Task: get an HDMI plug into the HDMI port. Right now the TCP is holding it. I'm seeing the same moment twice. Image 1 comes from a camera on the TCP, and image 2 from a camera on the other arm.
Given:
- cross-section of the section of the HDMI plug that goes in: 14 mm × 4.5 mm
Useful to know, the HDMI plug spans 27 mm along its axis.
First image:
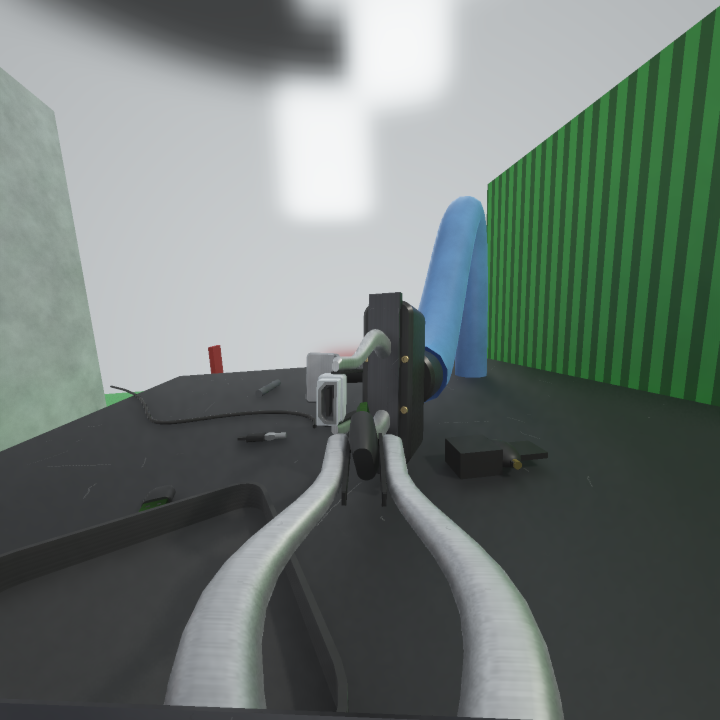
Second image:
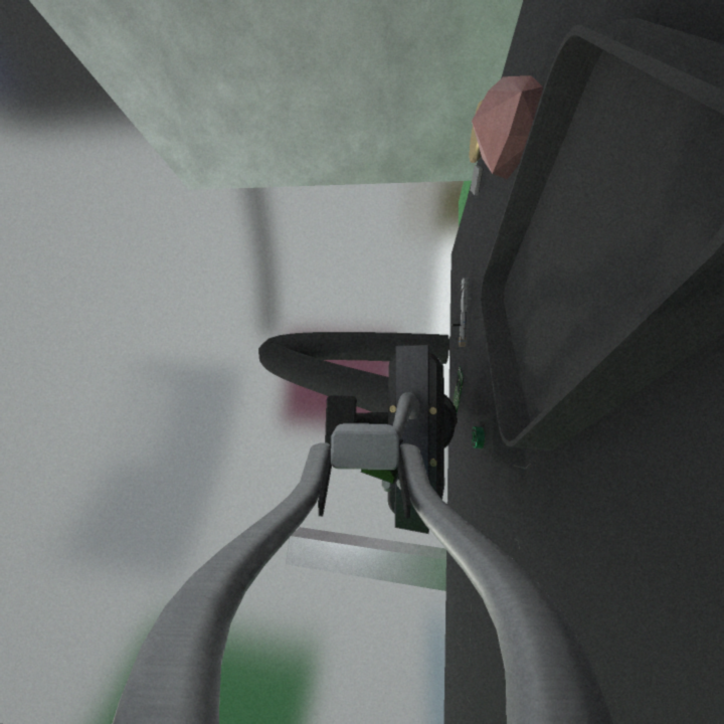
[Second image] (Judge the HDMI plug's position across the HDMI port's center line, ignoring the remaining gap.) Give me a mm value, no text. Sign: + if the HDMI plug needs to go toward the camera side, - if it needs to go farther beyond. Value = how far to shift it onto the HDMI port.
15.6
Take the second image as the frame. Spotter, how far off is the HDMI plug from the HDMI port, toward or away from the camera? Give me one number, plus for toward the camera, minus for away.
-15.6 mm
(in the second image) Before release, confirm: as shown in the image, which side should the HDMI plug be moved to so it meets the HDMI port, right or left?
Left
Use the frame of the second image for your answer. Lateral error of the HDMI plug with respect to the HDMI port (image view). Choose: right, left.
Right
